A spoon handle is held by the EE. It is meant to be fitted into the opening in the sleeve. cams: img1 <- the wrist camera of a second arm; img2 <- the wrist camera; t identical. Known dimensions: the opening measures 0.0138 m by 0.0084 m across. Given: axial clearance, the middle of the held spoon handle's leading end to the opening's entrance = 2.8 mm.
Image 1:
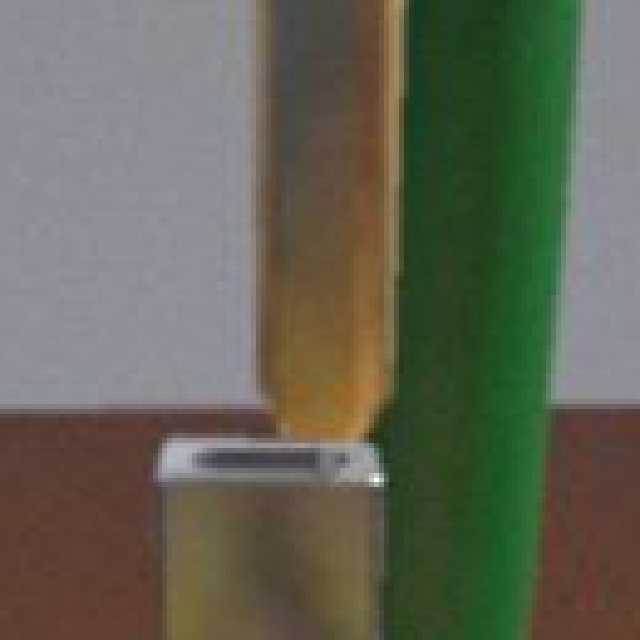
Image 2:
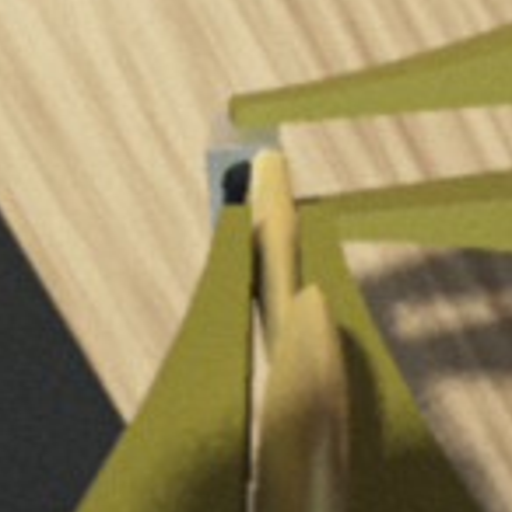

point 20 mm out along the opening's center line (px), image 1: [269, 220]
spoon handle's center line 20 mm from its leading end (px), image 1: [325, 188]
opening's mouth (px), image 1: [268, 458]
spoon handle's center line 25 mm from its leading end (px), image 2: [270, 214]
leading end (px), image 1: [322, 436]
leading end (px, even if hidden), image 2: [267, 176]
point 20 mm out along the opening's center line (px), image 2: [245, 230]
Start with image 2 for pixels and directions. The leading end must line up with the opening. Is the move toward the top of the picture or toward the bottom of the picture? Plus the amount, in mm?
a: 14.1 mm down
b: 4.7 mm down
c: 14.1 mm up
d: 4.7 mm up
b
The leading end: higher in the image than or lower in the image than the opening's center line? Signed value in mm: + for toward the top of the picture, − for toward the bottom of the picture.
4.7
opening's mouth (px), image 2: [247, 199]
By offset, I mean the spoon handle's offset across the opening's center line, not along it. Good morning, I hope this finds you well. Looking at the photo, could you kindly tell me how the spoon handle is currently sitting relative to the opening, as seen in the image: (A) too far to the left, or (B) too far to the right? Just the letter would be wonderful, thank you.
B
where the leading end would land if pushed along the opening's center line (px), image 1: [322, 469]
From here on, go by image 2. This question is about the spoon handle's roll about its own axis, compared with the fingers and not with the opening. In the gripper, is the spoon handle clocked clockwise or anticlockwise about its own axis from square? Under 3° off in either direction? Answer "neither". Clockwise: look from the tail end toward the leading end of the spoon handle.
clockwise
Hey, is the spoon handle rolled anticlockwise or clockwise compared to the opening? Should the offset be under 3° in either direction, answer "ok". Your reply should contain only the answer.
clockwise
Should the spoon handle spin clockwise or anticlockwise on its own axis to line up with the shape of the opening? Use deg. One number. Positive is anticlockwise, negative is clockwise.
12.9
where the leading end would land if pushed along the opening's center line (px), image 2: [267, 172]
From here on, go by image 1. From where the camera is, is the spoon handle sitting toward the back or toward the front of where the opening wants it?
front
